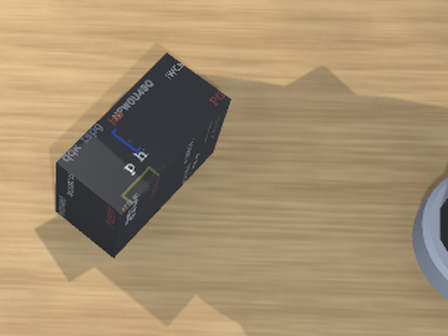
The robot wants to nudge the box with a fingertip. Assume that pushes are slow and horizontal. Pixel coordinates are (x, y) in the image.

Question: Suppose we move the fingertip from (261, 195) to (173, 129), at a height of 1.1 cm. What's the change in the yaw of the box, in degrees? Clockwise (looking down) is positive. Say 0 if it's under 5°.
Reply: -47
